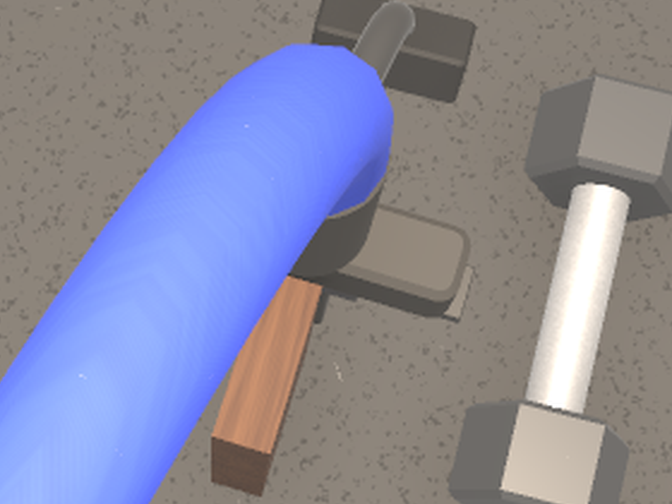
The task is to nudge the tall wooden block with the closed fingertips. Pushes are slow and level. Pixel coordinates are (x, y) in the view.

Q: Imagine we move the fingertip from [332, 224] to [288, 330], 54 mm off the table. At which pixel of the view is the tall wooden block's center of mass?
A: [263, 390]

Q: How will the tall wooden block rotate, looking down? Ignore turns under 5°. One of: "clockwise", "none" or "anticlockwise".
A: none
